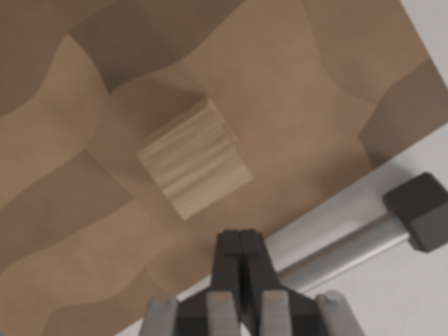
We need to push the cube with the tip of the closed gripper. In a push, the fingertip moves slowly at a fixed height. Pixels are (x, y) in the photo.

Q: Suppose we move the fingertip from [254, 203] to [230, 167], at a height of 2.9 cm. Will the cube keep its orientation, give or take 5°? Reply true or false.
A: false
